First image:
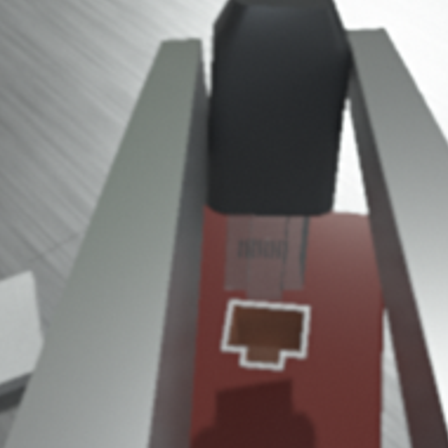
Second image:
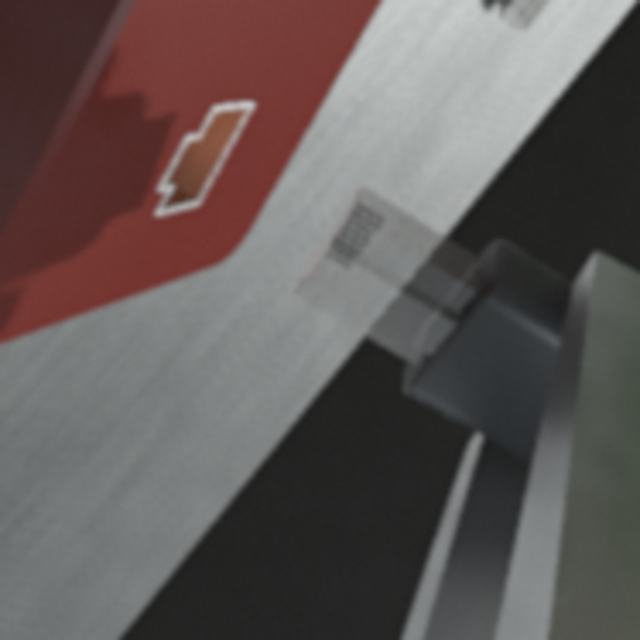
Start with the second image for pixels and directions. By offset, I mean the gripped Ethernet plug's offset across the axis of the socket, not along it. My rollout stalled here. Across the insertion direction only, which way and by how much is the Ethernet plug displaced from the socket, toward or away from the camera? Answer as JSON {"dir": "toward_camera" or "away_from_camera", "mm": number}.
{"dir": "away_from_camera", "mm": 1.1}
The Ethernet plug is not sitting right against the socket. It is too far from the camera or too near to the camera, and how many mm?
Too far from the camera, by 1.1 mm.
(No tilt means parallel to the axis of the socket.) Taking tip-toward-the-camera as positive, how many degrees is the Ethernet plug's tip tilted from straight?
21 degrees
